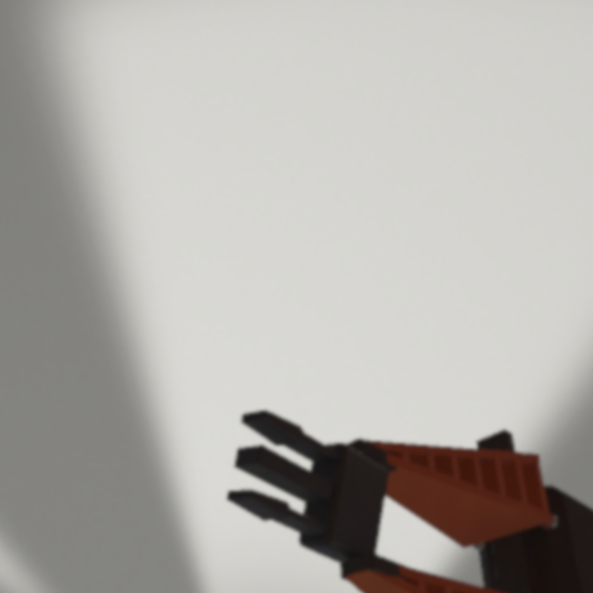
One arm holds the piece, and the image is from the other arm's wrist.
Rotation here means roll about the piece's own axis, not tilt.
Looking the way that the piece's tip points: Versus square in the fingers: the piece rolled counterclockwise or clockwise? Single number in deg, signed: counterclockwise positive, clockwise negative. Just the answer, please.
16
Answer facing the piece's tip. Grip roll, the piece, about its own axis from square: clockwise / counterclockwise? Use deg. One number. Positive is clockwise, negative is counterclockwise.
16
